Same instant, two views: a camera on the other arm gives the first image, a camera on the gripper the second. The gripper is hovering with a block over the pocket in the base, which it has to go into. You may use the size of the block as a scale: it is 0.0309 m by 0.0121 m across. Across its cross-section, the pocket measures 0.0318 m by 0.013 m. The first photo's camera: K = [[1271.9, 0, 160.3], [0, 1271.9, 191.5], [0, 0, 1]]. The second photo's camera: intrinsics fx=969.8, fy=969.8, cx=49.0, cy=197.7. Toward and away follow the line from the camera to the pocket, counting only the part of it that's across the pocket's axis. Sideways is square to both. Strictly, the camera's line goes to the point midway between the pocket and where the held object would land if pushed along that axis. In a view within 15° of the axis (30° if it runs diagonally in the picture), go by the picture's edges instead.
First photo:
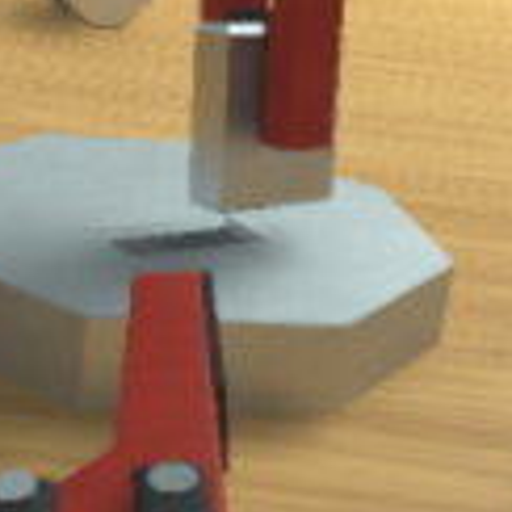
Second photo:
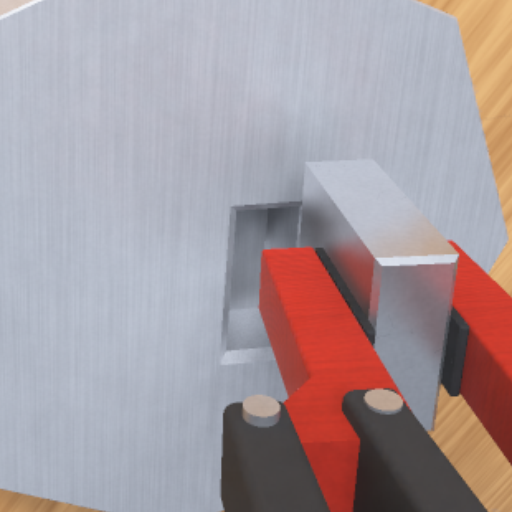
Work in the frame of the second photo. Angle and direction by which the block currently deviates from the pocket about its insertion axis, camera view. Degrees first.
2° counterclockwise

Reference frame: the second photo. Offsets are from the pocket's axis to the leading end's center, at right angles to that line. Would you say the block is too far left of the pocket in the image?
No

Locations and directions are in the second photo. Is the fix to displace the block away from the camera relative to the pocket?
Yes

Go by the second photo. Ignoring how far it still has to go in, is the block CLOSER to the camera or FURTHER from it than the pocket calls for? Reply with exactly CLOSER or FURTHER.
CLOSER

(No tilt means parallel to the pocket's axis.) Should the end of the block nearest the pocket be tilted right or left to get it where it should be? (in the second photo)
left
